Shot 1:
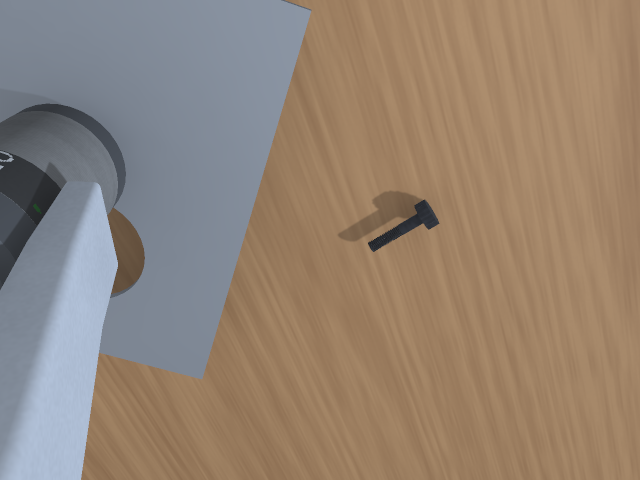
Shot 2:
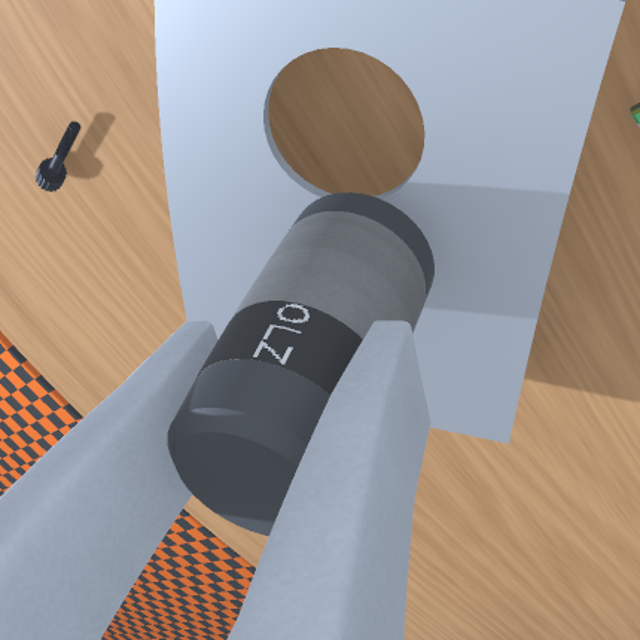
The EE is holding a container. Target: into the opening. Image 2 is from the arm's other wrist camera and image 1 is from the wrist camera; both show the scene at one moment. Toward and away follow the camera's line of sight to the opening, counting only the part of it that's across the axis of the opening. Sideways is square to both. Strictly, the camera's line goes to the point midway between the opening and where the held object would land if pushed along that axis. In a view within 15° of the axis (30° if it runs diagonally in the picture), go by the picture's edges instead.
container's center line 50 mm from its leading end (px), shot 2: (252, 484)
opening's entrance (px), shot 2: (341, 129)
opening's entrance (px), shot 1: (85, 249)
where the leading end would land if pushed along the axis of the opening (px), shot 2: (368, 245)
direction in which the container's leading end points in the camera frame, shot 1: [0.00, -0.47, 0.88]
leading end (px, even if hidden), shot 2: (365, 251)
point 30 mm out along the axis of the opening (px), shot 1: (24, 325)
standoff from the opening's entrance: 1.9 mm
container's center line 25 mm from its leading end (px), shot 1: (11, 211)
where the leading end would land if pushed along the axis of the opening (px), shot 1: (70, 159)
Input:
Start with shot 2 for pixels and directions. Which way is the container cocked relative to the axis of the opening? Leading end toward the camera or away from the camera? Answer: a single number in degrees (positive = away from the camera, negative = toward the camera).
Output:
-1
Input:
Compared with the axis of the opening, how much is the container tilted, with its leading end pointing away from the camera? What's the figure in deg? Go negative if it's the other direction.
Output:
-1
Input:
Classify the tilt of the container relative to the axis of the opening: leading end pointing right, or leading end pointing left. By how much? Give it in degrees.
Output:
right, 1°
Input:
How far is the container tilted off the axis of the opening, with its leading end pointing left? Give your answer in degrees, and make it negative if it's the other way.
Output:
-1
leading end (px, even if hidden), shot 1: (66, 162)
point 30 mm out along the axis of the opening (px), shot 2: (263, 237)
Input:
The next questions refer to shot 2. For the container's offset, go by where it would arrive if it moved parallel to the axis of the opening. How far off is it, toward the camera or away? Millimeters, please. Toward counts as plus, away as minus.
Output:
-17.3 mm
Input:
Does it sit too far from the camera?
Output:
Yes.
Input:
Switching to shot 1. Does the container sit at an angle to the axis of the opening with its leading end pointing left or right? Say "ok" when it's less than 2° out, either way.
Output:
ok
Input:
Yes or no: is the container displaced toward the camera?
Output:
Yes
